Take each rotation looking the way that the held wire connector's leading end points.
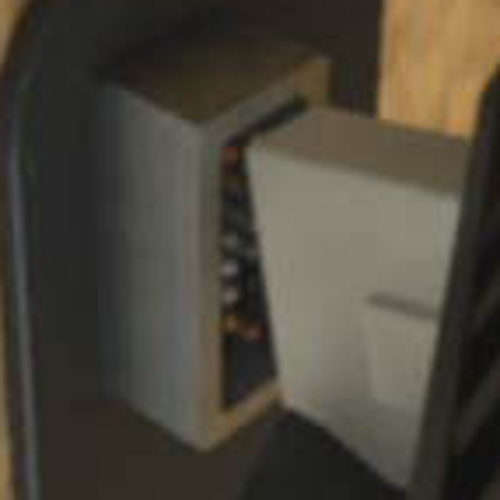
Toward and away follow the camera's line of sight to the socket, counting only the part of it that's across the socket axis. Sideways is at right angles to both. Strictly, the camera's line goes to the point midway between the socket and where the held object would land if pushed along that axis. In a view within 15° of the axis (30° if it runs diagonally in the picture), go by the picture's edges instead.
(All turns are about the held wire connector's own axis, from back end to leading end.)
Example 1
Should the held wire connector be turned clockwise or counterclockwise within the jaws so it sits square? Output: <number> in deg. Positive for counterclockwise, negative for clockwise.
-27
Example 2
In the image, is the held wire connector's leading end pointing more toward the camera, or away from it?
Away
